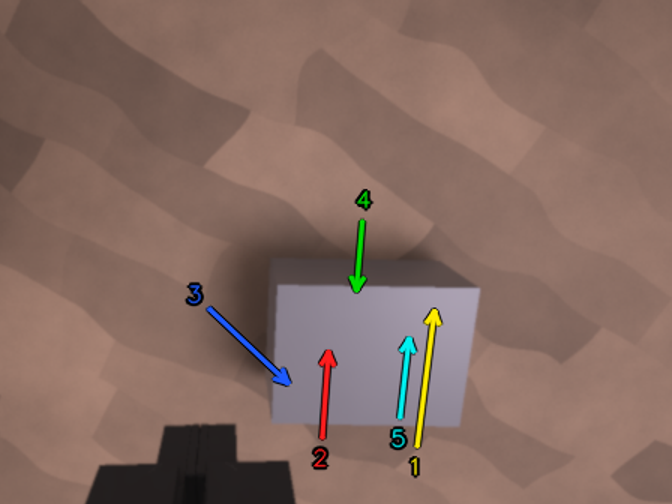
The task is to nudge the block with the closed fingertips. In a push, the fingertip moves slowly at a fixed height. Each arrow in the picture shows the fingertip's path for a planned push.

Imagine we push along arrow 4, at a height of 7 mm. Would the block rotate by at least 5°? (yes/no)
no
